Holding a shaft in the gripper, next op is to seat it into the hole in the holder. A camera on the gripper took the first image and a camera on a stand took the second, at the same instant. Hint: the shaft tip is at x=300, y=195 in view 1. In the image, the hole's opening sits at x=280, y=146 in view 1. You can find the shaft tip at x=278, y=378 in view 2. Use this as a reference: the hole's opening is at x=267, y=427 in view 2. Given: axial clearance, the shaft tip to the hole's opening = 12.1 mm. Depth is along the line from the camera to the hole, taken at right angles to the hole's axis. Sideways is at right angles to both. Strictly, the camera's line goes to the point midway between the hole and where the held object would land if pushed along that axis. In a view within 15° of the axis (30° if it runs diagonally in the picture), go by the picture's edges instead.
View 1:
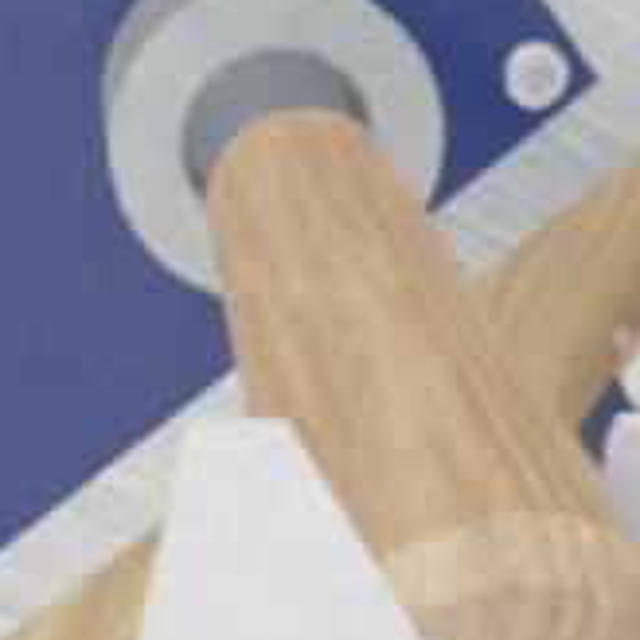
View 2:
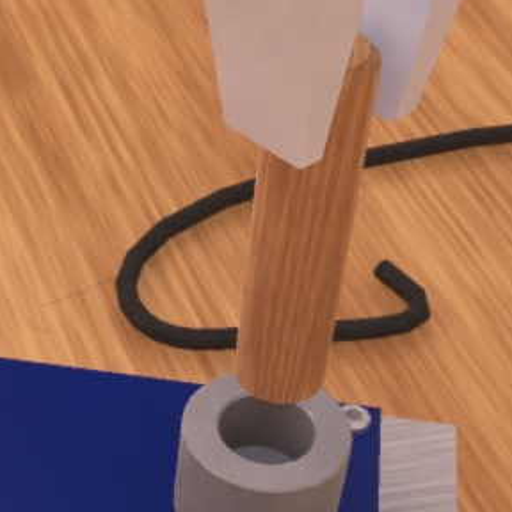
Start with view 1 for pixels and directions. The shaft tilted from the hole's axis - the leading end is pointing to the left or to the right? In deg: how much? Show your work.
Leading end at x=300, y=195
50 mm back along its center line: x=436, y=527
If it were straight, that would be at x=475, y=517
The difference has a component of 39.2 px to the left
At about 22.03 px/mm, that's 39.2 / 22.03 = 1.8 mm
Its back end leans asin(1.8 / 50) = 2° that way, so its leading end points to the right
Answer: Right, 2 degrees
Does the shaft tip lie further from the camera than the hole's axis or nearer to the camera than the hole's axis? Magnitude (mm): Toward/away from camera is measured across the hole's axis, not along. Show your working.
View 1: leading end at x=300, y=195, hole at x=280, y=146
View 2: leading end at x=278, y=378, hole at x=267, y=427
Let g be the gap along the axis, d the offset away from view 1's camera, and s the offset to the right in view 1
s ≈ -0.5 mm
In view 1 it looks 4.1 mm out along the axis: 0.3 g + 0.96 d + 0.01 s = 4.1
In view 2 it looks 8.1 mm out along the axis: 0.71 g - 0.09 d + 0.7 s = 8.1
Solving: g = 12.0 mm, d = 0.5 mm
Answer: Further, 0.5 mm
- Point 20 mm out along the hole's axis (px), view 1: x=321, y=217
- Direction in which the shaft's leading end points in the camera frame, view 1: [-0.02, -0.40, 0.92]
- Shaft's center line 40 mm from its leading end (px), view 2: x=307, y=184
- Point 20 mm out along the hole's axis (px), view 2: x=282, y=339
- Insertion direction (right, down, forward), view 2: [-0.05, 0.71, 0.70]
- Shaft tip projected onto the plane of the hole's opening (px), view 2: x=269, y=430
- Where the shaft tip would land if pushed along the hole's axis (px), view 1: x=277, y=154
